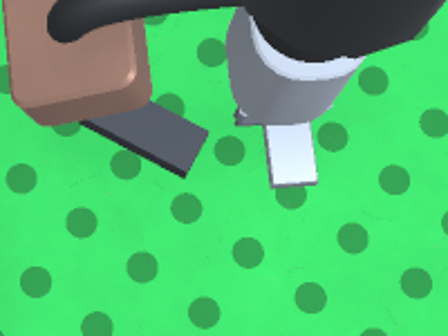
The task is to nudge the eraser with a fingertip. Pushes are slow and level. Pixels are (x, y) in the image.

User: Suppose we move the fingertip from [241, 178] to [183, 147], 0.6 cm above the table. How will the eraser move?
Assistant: It slides along with almost no turn.
